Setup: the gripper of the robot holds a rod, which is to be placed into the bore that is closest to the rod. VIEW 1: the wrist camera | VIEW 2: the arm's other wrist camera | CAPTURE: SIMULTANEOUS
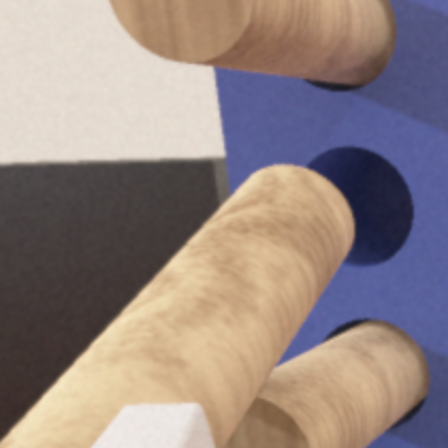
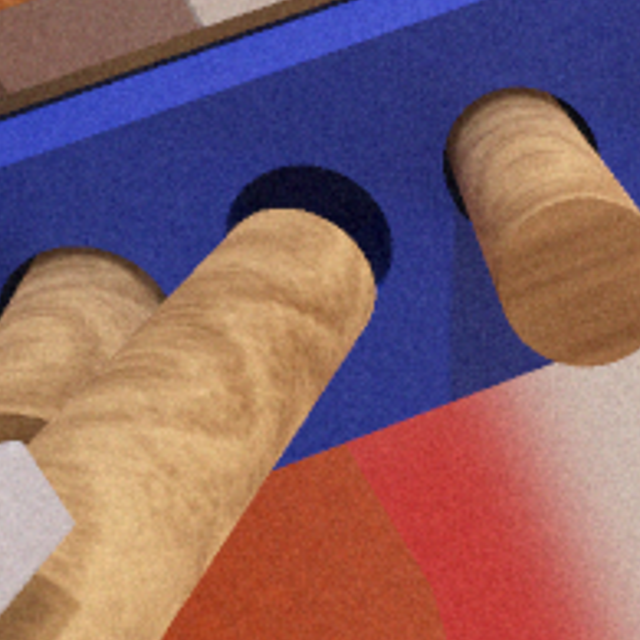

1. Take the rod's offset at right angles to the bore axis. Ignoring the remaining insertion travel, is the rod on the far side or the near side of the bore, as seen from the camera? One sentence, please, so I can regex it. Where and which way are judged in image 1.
It is on the far side.
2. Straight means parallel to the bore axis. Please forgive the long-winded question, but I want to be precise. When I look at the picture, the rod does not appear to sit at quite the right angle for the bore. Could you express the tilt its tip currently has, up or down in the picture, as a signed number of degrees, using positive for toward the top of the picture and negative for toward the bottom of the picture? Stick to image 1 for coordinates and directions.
+18°
